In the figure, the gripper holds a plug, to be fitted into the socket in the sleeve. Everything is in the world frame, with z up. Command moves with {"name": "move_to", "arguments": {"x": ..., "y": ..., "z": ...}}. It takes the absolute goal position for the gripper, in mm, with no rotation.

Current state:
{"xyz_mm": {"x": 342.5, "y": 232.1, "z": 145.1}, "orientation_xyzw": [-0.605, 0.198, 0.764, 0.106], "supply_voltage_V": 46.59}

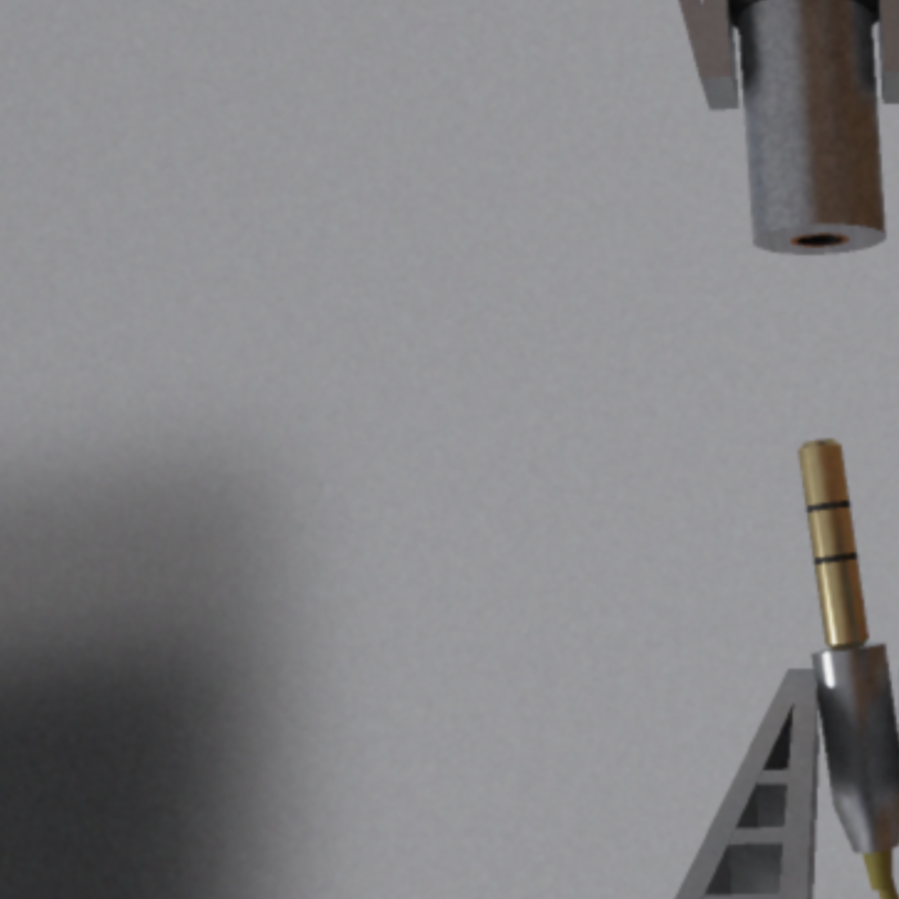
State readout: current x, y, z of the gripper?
{"x": 342.5, "y": 232.1, "z": 145.1}
